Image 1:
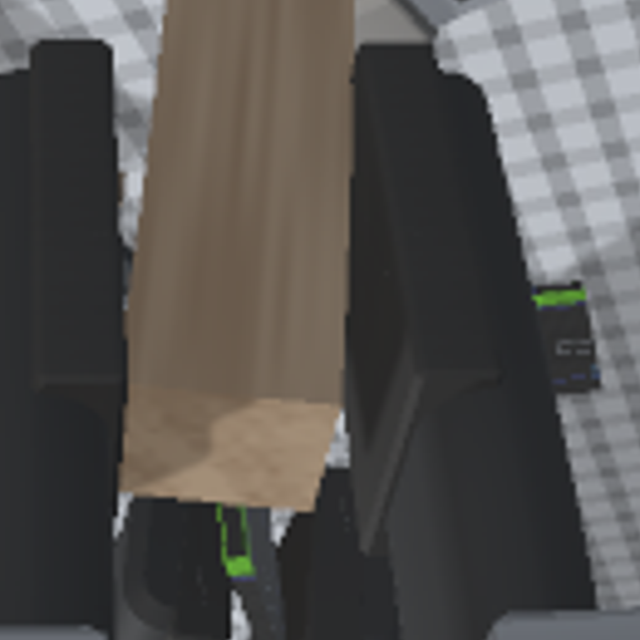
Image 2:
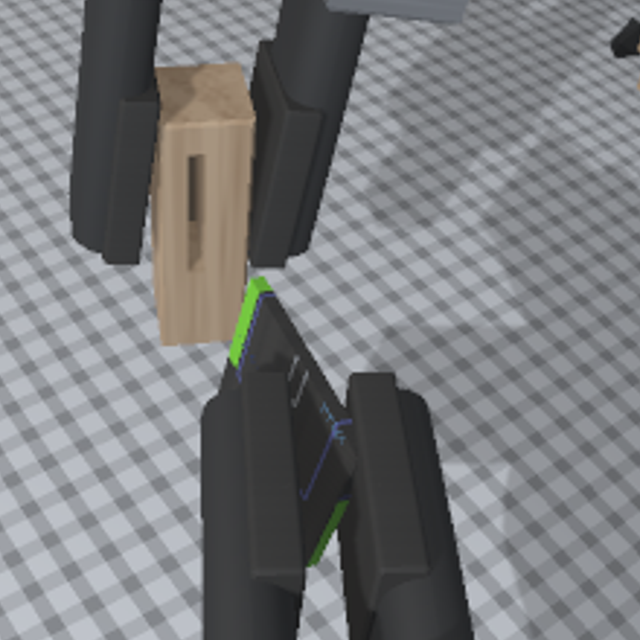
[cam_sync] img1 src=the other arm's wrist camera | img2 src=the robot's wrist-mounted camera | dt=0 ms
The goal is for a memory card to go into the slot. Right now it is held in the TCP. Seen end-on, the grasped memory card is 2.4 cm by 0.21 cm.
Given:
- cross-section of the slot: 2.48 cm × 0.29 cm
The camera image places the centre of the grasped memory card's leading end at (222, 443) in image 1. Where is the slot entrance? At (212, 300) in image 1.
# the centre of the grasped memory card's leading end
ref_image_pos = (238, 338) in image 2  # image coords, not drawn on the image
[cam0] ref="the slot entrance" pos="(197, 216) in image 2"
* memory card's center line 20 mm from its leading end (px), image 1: (254, 542)
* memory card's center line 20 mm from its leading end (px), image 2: (297, 444)
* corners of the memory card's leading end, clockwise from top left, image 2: (249, 277), (263, 275), (228, 393), (215, 396)
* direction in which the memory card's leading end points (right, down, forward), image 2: [-0.36, -0.74, 0.56]
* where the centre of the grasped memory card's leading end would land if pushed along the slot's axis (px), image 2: (214, 221)
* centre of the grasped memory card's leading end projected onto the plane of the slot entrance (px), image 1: (249, 288)
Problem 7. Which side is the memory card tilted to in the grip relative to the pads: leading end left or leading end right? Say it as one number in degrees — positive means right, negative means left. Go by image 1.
-21
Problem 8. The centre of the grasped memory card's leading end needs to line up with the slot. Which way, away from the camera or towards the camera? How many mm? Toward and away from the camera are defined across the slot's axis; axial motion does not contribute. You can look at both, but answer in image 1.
1.6 mm towards
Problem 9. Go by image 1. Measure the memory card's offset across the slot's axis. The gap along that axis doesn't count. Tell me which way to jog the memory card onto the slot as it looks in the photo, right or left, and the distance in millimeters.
Left, 2.7 millimeters
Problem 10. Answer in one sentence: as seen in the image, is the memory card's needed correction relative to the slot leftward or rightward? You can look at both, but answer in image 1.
Its needed correction is leftward.
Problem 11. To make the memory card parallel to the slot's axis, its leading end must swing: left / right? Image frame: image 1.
right
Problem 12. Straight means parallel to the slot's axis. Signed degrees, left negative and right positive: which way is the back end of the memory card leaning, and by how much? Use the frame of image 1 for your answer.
+14°
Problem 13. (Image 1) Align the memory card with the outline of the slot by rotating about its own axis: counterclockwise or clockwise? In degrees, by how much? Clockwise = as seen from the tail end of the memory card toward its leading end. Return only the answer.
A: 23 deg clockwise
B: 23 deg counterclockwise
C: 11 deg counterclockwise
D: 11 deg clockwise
C
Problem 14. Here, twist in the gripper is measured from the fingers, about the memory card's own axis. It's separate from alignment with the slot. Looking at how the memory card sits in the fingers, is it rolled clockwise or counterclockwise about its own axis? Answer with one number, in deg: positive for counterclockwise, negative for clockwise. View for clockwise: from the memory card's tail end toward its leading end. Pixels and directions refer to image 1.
-11
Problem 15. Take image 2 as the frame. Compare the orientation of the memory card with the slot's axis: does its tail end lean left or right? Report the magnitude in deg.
14 deg right
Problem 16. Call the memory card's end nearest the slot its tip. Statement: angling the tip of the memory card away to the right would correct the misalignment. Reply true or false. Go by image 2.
true
